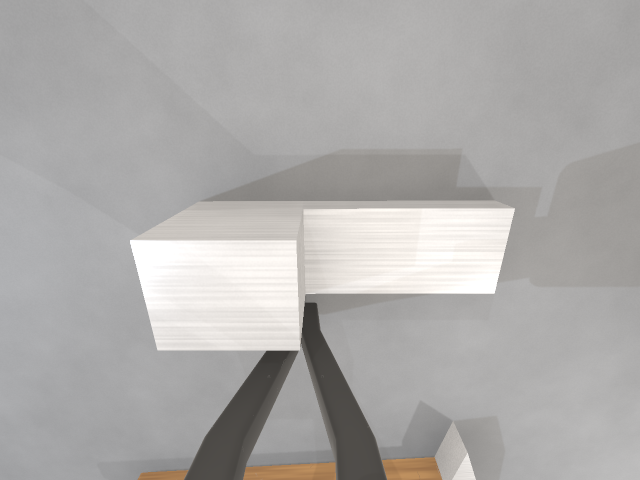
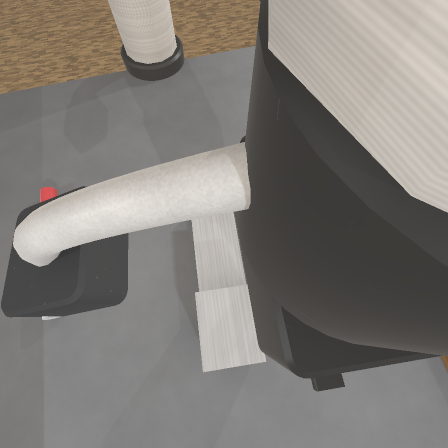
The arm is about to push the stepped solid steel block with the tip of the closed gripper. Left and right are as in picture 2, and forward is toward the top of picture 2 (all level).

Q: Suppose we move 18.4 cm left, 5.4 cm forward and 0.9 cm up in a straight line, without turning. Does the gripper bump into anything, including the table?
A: Yes
